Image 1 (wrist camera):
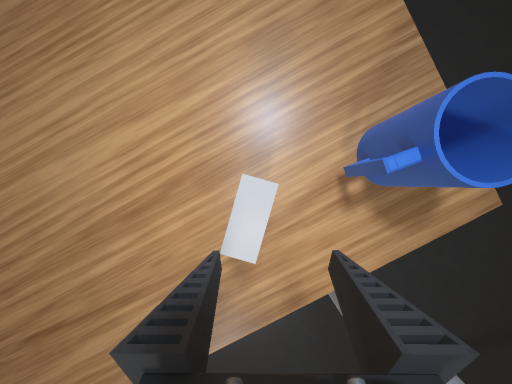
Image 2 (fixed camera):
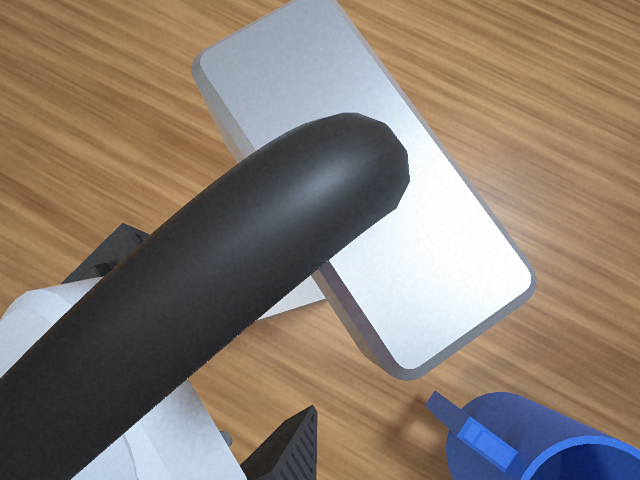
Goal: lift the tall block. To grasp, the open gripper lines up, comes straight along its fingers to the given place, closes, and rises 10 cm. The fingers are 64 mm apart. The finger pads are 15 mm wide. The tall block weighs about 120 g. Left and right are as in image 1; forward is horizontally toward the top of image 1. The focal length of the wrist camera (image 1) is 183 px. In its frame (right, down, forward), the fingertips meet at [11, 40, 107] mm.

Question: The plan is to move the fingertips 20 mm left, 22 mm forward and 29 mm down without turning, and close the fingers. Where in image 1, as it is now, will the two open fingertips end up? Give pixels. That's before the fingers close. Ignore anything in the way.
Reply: [201, 214] and [288, 214]

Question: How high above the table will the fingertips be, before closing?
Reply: 94 mm

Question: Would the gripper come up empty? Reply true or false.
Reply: false

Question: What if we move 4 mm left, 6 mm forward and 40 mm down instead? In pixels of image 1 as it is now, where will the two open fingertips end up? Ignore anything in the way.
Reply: [225, 231] and [304, 231]

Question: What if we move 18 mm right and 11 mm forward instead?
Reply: [251, 241] and [361, 241]
